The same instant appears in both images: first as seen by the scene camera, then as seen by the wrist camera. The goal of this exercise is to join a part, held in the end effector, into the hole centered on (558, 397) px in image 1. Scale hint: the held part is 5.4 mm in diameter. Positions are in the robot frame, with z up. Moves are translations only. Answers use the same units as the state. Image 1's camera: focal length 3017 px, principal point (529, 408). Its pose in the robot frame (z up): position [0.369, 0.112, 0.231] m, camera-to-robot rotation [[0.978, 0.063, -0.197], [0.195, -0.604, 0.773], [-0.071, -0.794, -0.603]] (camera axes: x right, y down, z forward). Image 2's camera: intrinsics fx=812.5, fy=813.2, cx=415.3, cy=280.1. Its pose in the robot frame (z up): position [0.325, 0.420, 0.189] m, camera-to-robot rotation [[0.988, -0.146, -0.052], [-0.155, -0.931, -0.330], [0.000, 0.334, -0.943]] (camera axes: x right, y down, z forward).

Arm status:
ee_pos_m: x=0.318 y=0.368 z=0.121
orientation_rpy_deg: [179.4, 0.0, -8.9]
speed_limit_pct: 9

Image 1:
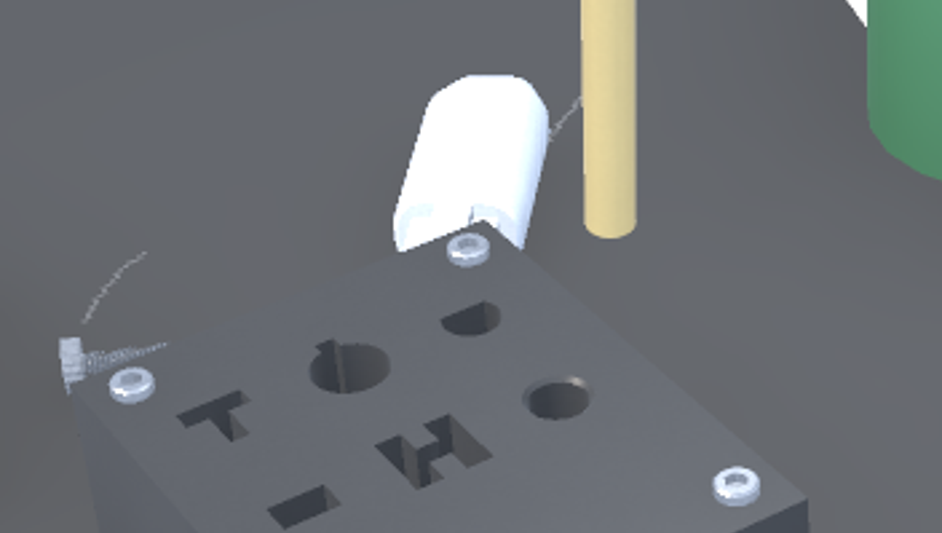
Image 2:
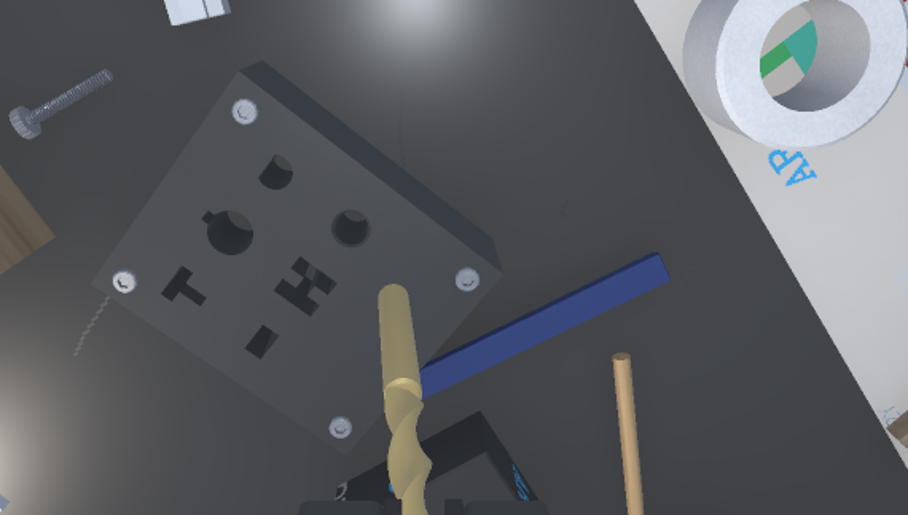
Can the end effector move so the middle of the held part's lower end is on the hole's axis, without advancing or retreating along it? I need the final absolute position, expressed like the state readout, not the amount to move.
x=0.309 y=0.374 z=0.121
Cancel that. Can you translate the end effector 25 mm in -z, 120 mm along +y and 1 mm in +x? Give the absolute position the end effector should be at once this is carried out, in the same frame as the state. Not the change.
x=0.319 y=0.488 z=0.096
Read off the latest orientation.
[179.4, 0.0, -8.9]
